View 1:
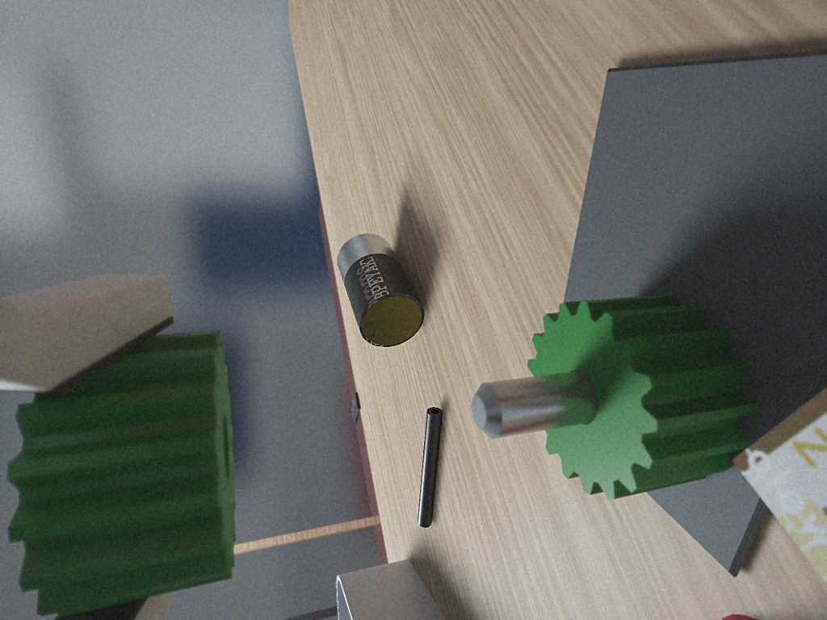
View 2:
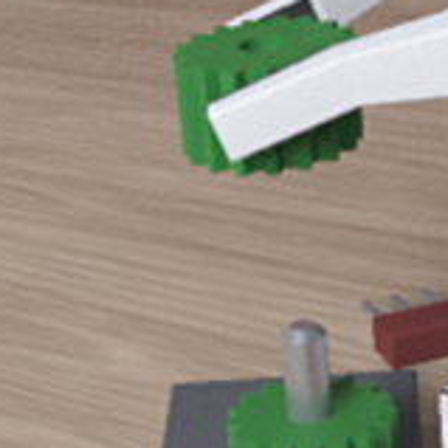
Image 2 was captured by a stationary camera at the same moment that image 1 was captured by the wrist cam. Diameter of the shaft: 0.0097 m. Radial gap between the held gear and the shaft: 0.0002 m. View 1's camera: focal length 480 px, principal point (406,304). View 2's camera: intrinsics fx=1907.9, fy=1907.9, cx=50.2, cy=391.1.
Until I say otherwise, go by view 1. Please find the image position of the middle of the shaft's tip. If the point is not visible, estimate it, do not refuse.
(478,411)
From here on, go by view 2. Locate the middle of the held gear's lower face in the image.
(272,143)
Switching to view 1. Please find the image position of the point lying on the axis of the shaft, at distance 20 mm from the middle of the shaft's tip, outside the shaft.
(365,428)
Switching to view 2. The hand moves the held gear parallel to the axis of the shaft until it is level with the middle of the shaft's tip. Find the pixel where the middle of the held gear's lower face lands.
(289,329)
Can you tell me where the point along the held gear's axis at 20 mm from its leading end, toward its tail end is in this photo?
(264,46)
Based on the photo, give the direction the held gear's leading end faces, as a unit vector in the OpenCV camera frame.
[0.14, 0.88, 0.45]
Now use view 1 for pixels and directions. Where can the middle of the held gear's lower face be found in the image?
(226,446)
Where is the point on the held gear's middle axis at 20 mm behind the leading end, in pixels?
(75,468)
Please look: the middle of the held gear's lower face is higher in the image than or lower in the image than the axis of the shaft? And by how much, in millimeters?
higher, 0.3 mm
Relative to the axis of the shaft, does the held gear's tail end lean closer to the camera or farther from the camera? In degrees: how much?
0°
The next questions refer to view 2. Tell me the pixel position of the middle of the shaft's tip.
(302,324)
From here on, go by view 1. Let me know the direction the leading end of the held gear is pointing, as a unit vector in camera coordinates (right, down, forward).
[0.95, -0.07, 0.30]
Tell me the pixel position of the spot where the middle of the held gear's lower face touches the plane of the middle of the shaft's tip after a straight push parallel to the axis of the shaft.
(471,411)
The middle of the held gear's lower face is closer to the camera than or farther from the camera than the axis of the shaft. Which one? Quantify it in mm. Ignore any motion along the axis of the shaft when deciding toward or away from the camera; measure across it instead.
farther, 3.1 mm
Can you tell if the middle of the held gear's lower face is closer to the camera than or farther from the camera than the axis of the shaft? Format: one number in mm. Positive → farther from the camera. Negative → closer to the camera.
3.1
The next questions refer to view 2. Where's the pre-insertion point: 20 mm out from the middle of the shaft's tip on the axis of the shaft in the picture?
(294,237)
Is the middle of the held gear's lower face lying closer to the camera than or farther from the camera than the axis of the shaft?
closer
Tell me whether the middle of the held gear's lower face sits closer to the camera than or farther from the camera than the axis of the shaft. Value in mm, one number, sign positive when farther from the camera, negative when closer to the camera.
-1.4
